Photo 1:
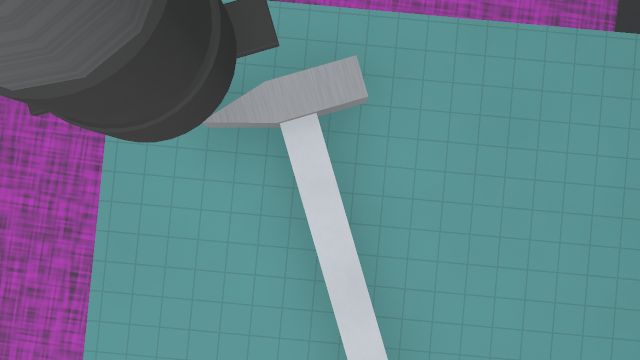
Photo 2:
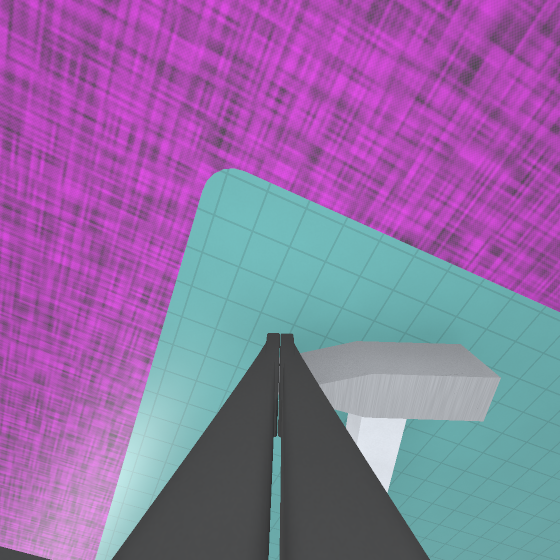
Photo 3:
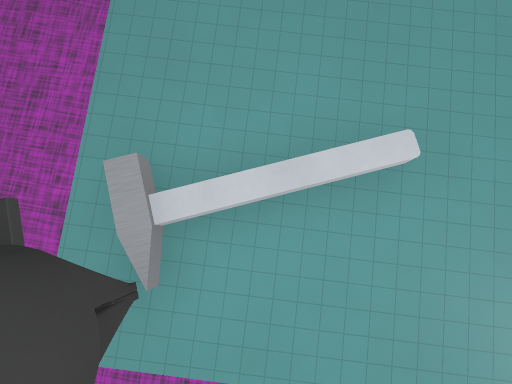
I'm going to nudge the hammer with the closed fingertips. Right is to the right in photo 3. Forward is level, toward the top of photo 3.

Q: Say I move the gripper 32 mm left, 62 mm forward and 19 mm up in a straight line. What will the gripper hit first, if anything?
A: Nothing
